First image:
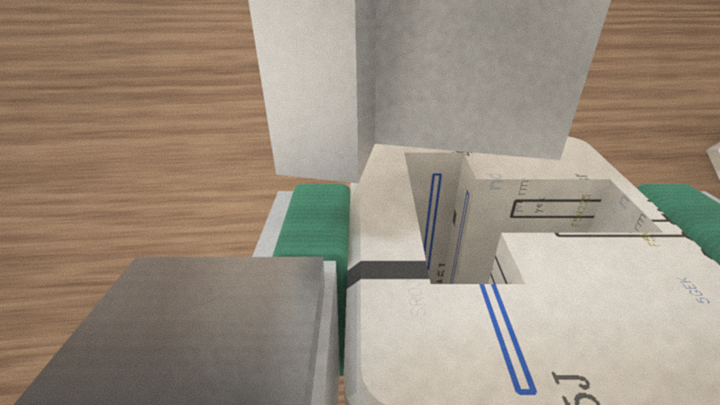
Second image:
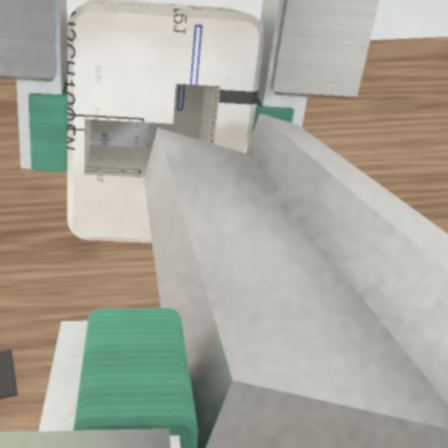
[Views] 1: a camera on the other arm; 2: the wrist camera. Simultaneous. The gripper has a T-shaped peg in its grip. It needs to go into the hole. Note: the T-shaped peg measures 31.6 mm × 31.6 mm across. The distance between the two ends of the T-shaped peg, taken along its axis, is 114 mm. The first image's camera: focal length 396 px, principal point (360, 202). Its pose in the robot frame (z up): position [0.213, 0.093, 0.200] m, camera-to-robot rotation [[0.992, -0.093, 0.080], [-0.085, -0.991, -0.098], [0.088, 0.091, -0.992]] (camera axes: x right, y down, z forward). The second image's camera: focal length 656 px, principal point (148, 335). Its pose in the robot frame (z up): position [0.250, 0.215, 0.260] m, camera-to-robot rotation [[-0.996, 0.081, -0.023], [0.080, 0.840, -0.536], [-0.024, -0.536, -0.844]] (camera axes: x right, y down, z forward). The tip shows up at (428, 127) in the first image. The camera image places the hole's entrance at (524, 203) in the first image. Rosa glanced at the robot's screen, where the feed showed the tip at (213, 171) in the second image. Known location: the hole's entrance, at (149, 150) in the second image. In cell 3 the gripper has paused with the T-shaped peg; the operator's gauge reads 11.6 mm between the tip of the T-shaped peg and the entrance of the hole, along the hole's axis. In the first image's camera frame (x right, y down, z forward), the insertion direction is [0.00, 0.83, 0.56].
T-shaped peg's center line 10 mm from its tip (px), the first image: (435, 51)
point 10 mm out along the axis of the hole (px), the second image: (150, 160)
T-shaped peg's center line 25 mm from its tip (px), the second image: (228, 200)
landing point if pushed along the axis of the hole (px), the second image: (207, 160)
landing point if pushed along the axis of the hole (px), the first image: (421, 197)
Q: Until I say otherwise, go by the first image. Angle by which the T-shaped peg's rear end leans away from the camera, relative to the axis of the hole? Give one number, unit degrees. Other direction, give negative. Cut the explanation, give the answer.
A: -1
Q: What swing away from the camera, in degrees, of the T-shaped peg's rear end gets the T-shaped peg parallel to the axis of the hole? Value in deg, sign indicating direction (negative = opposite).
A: 1
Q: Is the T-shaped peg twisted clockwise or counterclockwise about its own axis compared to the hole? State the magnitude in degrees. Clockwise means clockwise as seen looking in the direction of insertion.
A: 13° clockwise
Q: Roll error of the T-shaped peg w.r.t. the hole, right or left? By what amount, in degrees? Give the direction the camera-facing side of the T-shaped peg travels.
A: 13° left
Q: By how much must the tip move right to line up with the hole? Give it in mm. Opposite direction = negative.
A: 15
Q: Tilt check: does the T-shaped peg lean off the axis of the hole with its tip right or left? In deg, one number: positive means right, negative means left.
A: 0
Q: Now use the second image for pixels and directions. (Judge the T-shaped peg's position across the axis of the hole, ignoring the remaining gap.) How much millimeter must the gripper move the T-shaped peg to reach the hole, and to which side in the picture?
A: 15 mm to the left
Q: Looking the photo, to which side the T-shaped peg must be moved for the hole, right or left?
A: Left
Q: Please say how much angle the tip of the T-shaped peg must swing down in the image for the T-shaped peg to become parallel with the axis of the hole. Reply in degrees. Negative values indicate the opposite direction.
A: -1
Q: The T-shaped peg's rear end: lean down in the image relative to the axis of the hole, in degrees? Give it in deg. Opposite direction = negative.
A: -1
